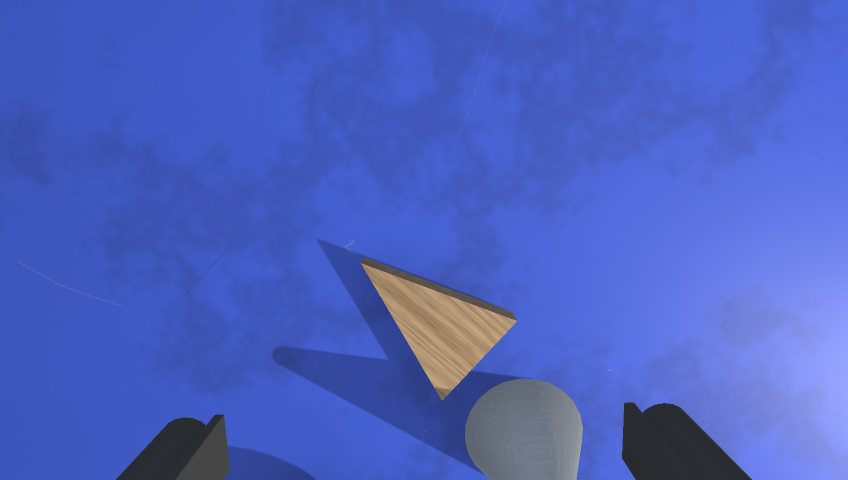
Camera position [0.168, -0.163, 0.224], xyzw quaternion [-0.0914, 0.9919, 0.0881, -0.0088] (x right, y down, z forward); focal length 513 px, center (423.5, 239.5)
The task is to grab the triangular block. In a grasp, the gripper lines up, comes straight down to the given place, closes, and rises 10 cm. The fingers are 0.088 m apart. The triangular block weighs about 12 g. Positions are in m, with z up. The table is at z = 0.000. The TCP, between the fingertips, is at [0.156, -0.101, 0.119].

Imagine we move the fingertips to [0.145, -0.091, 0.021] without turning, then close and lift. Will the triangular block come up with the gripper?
No

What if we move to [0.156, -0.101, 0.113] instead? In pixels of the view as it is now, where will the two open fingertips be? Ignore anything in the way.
[237, 427] and [612, 416]

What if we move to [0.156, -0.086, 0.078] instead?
[272, 410] and [558, 401]
